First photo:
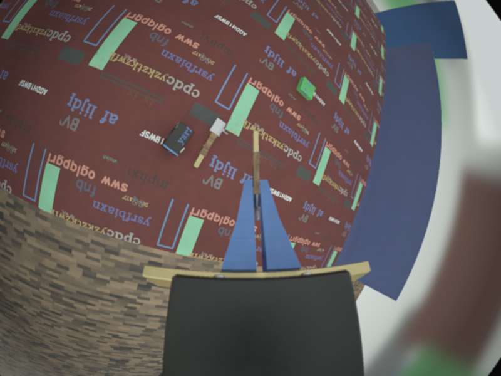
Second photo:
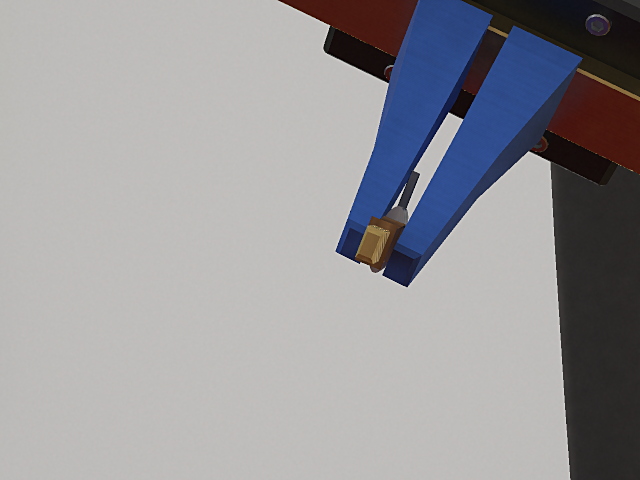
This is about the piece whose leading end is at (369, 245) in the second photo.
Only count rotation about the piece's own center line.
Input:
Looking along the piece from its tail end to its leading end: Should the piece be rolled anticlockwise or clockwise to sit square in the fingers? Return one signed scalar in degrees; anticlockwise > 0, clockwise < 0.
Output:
+5
